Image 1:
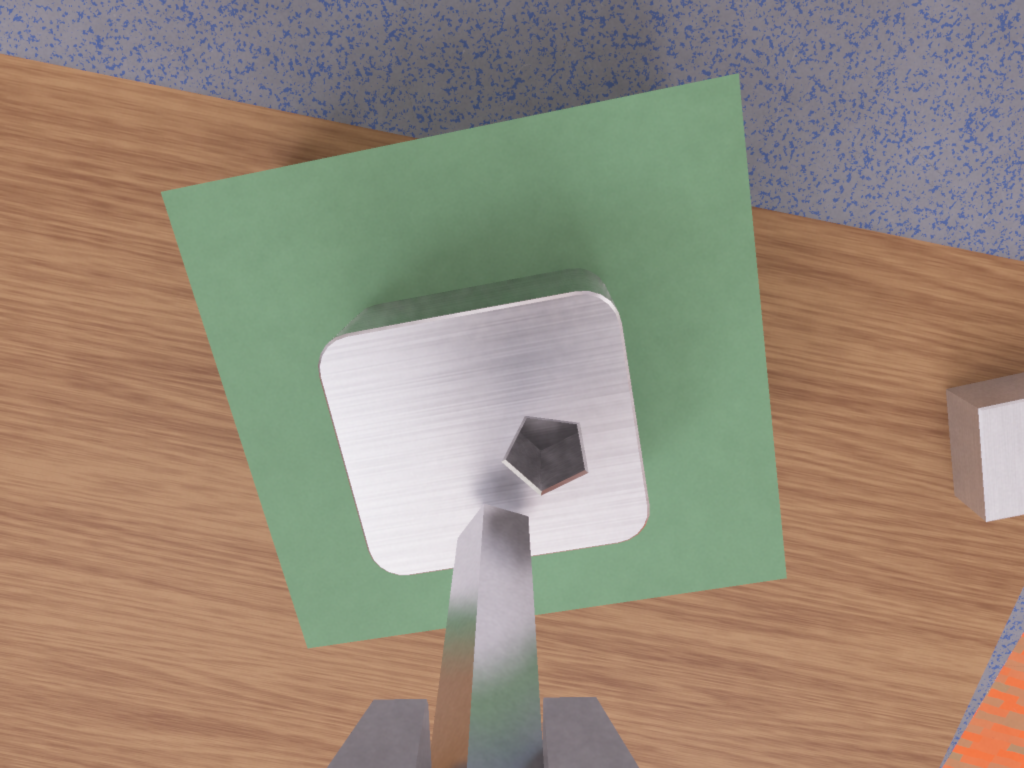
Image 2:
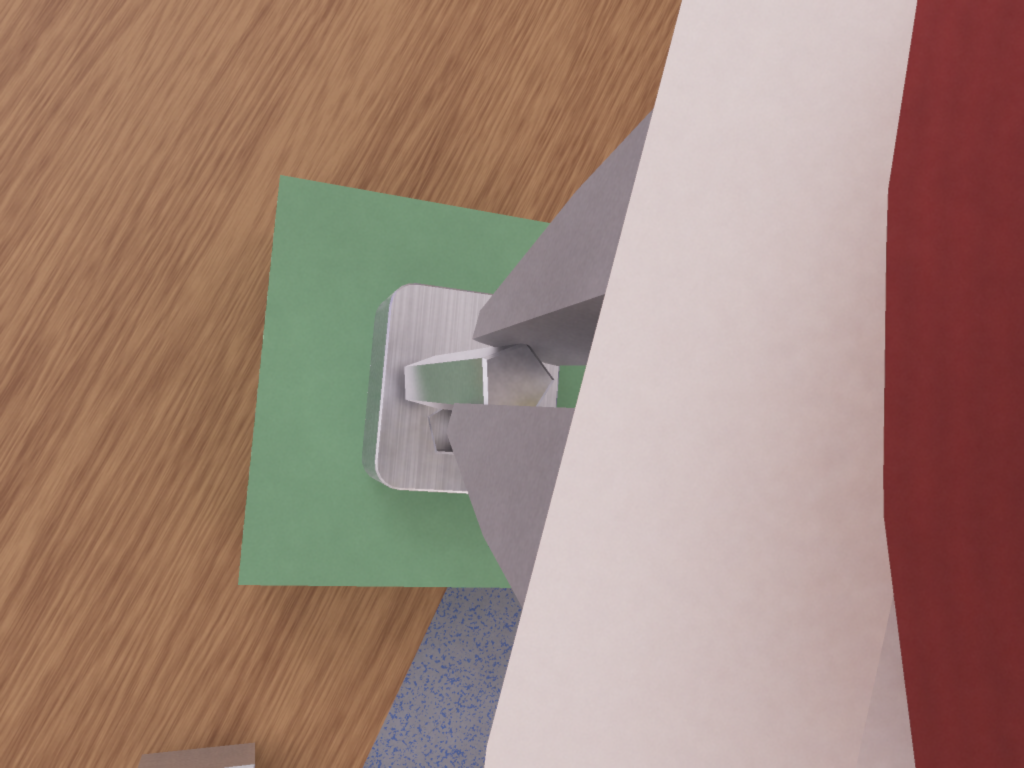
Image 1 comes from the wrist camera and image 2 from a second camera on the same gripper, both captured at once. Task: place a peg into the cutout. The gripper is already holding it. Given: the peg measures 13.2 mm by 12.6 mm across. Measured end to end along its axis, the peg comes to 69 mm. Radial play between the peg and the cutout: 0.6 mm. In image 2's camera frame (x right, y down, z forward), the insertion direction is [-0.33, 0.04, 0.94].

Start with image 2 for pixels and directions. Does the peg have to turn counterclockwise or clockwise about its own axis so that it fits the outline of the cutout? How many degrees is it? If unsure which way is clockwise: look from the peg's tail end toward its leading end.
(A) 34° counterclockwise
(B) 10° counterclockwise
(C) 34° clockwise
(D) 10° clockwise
B

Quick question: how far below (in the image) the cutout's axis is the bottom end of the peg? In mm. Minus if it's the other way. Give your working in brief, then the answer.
Leading end at (426, 382), cutout at (456, 428)
Gap along the axis ≈ 7.7 mm
Pushed straight in, it lands at (420, 383)
Its miss has a component of 45.1 px up in the image
Scale that way ≈ 3.8 px/mm
Offset = 45.1 / 3.8 = 11.9 mm
=> -11.9

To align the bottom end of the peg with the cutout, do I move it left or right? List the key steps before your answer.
Leading end at (426, 382), cutout at (456, 428)
Gap along the axis ≈ 7.7 mm
Pushed straight in, it lands at (420, 383)
Its miss has a component of 35.9 px left
Scale that way ≈ 3.71 px/mm
Offset = 35.9 / 3.71 = 9.7 mm
=> right

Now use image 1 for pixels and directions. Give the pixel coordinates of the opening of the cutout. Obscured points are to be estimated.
(547, 454)

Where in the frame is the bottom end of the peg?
(496, 535)

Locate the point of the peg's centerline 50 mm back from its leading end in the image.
(491, 750)

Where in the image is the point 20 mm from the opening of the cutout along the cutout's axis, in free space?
(548, 504)

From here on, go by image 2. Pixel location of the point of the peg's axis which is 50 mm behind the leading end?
(483, 381)

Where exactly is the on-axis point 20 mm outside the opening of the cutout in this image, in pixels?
(477, 430)

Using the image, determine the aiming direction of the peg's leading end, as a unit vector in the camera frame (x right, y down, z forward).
[-0.32, 0.00, 0.95]

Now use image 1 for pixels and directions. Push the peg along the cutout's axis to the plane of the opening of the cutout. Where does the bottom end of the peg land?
(499, 515)
